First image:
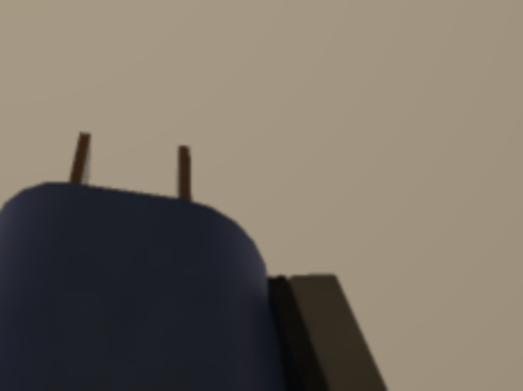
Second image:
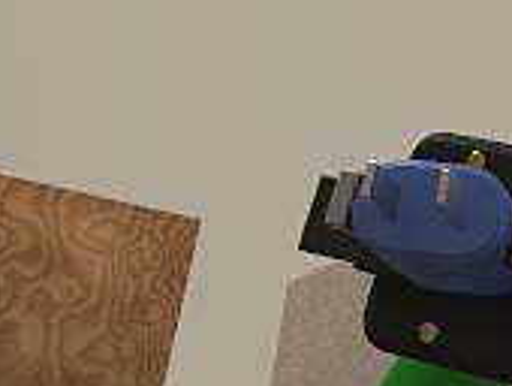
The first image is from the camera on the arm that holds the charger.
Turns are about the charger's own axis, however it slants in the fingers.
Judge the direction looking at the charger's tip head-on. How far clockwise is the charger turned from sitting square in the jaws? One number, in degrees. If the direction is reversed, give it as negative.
-7
